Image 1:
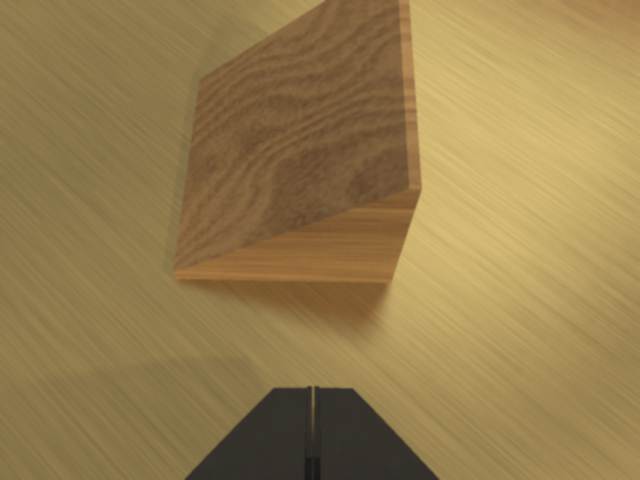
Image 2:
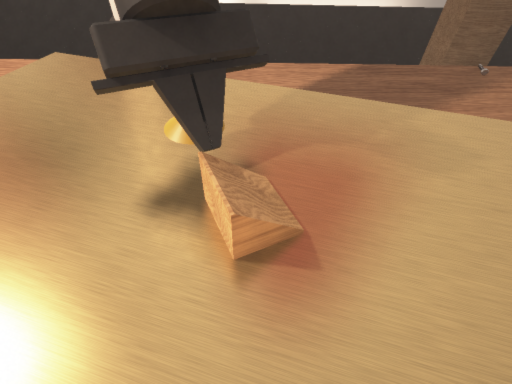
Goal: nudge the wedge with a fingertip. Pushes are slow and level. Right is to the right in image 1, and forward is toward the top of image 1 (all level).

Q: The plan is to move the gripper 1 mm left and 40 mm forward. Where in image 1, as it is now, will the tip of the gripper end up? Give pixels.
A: [309, 218]

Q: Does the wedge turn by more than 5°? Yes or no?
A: No
